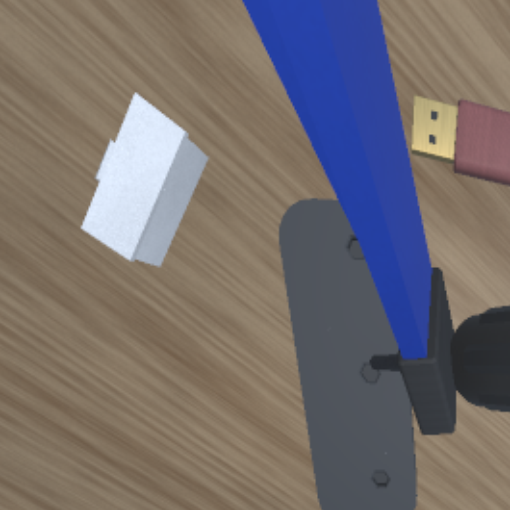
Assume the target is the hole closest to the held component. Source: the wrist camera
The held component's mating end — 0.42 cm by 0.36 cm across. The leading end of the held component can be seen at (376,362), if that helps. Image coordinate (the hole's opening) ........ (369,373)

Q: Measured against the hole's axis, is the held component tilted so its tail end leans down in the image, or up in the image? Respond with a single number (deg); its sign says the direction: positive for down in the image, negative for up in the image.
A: -1
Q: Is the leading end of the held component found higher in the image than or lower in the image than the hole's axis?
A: higher
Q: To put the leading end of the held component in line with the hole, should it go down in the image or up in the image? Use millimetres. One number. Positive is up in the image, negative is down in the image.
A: -3
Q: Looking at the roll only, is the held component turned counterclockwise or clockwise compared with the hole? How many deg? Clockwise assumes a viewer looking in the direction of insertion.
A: Unclear from this view: probably between 14° clockwise and 16° counterclockwise. I'd look again from closer, or from another side.
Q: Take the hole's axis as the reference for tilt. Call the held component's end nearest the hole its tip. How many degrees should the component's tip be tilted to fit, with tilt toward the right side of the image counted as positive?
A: 28°
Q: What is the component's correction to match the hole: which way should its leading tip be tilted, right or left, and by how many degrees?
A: Right, 28 degrees
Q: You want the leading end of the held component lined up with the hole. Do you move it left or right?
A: left
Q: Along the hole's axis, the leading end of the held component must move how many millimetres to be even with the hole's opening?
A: Unclear when looking along the axis: probably 0 to 8 mm. A look from the side would settle it.
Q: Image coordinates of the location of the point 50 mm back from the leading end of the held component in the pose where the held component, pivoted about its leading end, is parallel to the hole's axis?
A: (359,367)
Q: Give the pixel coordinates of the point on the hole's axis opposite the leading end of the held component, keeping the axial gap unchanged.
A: (369,373)
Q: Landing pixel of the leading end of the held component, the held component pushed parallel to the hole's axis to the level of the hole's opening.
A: (376,362)
